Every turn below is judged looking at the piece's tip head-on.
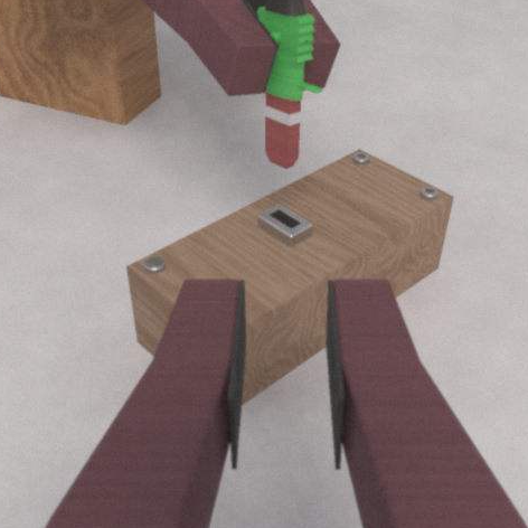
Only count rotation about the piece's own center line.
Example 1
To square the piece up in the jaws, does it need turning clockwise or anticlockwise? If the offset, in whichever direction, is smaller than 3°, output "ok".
anticlockwise
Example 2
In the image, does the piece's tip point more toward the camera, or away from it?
away
